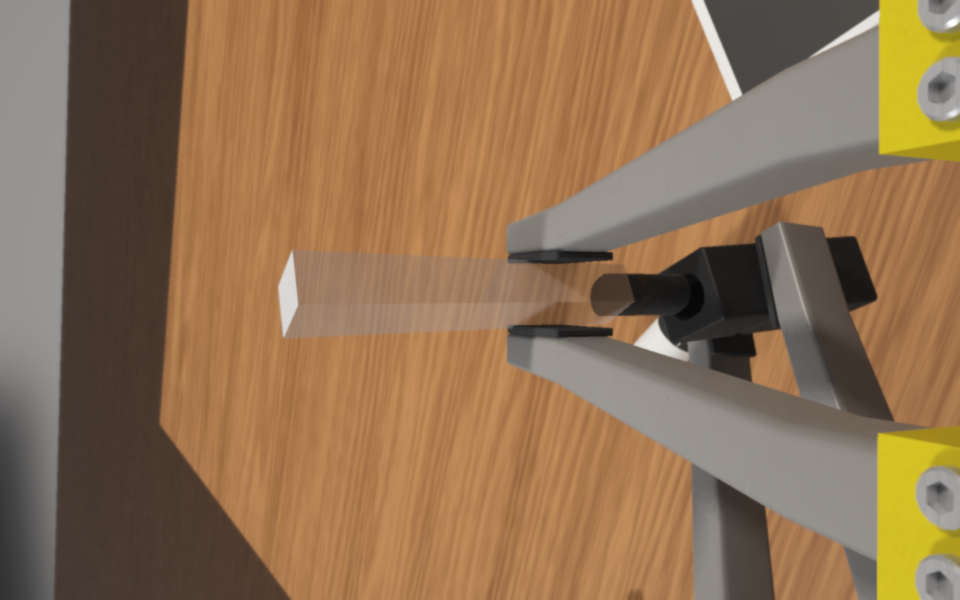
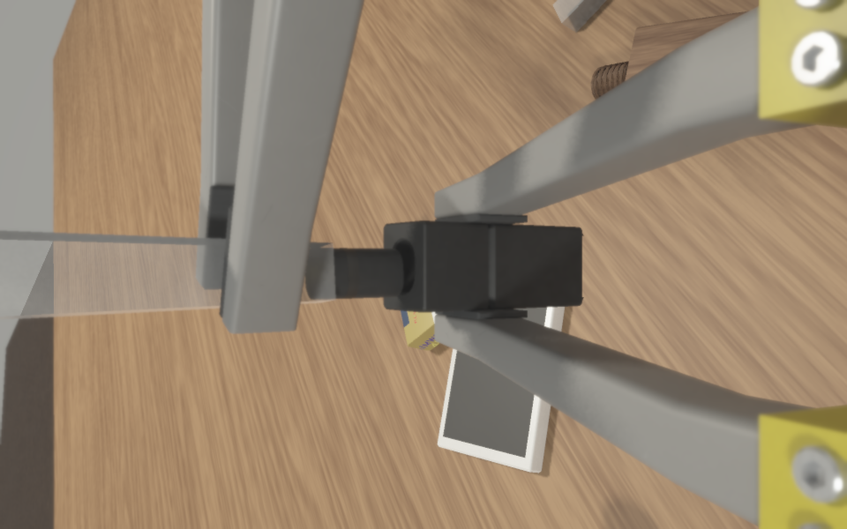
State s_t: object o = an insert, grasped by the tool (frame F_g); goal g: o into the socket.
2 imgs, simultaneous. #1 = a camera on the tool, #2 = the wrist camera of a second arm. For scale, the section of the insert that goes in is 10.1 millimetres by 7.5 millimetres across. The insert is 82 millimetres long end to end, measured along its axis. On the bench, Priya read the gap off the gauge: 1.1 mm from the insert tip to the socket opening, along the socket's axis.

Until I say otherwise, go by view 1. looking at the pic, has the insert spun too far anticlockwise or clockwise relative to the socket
anticlockwise
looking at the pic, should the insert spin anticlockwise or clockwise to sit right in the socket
clockwise
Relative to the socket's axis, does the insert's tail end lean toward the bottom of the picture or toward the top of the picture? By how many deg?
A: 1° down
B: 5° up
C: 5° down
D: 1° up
B
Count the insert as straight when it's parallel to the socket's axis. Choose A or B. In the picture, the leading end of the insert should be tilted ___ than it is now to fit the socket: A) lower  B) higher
B
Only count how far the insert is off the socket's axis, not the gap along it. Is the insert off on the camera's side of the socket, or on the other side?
the other side
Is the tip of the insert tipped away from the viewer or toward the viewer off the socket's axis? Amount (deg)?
toward, 2°
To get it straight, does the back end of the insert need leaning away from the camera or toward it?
Toward the camera
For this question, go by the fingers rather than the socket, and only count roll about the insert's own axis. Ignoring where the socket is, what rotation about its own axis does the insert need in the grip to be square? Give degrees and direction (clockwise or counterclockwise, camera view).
26° clockwise
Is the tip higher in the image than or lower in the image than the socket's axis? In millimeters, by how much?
higher, 0.7 mm
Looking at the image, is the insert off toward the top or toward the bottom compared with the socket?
It's off toward the top of the image.
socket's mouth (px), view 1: (685, 297)
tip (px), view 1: (676, 294)
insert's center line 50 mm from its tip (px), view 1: (457, 295)
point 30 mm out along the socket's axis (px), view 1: (563, 310)
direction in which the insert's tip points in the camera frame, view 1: [0.92, 0.00, 0.40]
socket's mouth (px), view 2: (402, 266)
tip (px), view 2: (395, 272)
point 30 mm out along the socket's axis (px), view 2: (264, 266)
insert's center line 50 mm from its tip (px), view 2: (137, 275)
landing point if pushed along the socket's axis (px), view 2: (399, 272)
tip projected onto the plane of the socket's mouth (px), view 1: (680, 294)
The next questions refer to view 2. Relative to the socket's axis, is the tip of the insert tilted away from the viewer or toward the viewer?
toward
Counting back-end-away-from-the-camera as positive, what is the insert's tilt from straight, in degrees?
5 degrees
